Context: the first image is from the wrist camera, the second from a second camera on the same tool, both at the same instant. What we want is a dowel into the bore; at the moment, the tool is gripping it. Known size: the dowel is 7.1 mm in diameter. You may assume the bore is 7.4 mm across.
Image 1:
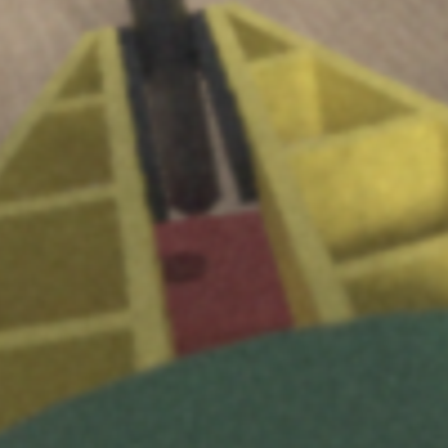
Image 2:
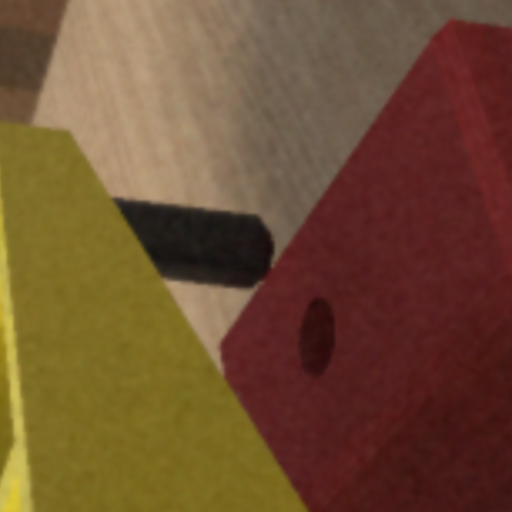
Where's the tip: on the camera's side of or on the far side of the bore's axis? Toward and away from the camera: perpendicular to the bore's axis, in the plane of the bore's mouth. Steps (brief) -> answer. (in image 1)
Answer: Image 1: tip at [197, 206], bore at [180, 267]
Image 2: tip at [264, 253], bore at [316, 337]
Let g be the gap along the axis, d the offset away from image 1's camera, and s the offset to the right in image 1
s ≈ 3.4 mm
In image 1 it looks 7.7 mm out along the axis: 0.82 g + 0.57 d - 0.01 s = 7.7
In image 2 it looks -7.1 mm across the axis (down is positive): -0.74 d - 0.67 s = -7.1
Solving: g = 4.9 mm, d = 6.5 mm
Answer: far side

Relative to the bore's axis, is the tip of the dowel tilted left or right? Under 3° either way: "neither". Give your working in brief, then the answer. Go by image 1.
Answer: Tip at [197, 206]
30 mm back along its center line: [158, 9]
If it were straight, that would be at [165, 7]
The difference has a component of 7.3 px left
At about 8.19 px/mm, that's 7.3 / 8.19 = 0.9 mm
Its back end leans asin(0.9 / 30) = 2° that way, so its tip points right
Answer: neither

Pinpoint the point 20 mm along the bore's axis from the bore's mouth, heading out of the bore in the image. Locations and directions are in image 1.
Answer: [158, 139]

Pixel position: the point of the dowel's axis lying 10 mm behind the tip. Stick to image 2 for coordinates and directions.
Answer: [158, 240]

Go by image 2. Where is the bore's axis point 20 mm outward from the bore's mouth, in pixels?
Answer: [103, 307]

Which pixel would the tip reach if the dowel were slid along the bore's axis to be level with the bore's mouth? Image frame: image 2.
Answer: [315, 261]

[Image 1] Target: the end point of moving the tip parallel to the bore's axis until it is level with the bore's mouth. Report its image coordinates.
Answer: [202, 236]

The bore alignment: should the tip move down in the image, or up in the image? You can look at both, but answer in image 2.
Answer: down
